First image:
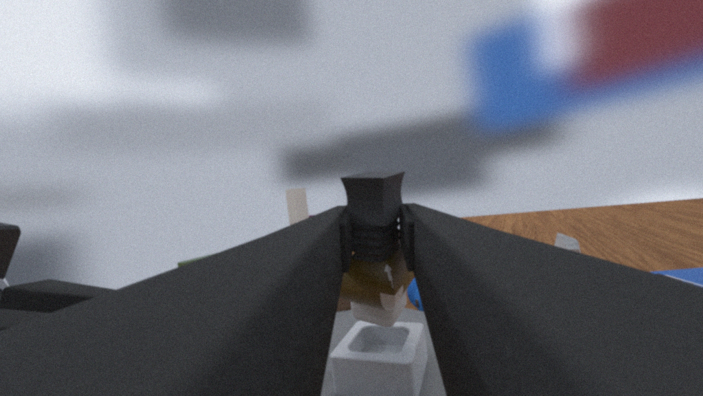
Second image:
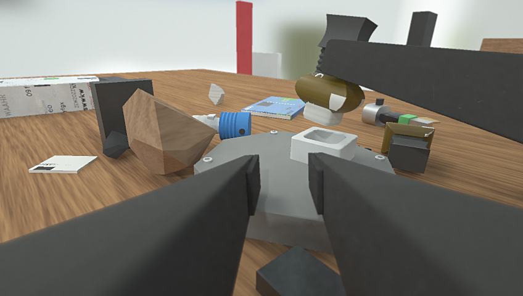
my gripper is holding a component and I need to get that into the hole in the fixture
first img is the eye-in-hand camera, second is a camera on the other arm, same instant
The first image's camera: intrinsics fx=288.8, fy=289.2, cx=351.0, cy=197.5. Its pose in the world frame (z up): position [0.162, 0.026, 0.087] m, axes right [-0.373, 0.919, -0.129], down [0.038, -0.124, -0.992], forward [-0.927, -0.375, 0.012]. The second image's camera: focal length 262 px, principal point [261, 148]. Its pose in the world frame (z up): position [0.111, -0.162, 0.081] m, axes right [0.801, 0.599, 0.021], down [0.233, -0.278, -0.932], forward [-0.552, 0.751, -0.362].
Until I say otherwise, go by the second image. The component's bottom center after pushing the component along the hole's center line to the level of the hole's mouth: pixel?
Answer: [319, 135]

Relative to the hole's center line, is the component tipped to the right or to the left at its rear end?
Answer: Right

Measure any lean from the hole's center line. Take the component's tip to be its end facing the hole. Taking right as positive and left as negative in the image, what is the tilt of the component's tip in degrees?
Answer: -11°

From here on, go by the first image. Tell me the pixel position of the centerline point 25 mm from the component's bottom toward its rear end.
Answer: [377, 255]

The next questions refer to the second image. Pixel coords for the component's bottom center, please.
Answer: [321, 121]

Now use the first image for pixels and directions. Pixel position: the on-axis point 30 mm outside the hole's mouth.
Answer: [370, 264]

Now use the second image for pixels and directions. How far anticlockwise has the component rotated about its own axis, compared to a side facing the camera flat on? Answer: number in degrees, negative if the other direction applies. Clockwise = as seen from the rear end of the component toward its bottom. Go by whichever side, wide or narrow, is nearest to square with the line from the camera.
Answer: -28

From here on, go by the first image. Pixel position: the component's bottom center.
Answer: [379, 312]

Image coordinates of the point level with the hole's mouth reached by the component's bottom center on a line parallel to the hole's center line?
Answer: [382, 333]

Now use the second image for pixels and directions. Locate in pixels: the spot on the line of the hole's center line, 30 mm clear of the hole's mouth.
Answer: [330, 87]

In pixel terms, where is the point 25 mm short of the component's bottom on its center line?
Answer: [333, 80]

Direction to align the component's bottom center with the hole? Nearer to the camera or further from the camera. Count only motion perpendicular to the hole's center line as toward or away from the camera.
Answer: Nearer

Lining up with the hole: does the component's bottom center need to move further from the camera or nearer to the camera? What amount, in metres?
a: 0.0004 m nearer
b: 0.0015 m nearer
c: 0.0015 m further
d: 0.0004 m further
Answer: b

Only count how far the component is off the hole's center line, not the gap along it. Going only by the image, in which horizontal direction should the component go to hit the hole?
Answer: Rightward

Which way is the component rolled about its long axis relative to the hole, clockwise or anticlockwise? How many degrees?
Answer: 7 degrees clockwise

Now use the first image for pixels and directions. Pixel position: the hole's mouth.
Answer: [379, 338]

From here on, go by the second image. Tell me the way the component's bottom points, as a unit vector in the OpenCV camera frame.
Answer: [-0.22, 0.92, 0.33]

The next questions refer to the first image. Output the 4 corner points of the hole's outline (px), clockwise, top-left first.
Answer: [363, 325], [410, 327], [399, 354], [345, 350]

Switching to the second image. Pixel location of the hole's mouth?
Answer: [325, 136]

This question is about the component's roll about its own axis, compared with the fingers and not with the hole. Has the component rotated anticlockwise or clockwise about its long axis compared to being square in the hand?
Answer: Clockwise

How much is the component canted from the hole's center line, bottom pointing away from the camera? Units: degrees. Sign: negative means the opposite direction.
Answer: -4

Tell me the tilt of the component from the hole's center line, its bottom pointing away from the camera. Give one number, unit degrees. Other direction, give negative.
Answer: -4
